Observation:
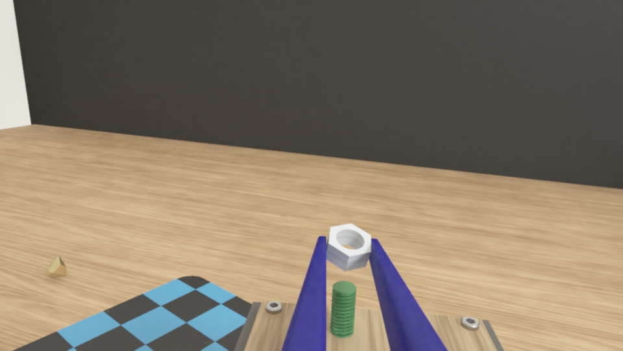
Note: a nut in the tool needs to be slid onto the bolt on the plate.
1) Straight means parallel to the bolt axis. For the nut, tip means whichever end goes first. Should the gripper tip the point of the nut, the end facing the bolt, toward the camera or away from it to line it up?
Toward the camera

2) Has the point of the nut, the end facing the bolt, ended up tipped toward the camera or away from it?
Away from it

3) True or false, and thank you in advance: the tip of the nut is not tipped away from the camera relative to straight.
False

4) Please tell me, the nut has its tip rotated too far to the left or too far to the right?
Too far to the left.

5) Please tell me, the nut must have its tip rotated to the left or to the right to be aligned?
To the right.

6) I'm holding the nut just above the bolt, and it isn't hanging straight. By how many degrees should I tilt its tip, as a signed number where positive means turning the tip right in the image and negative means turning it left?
9°
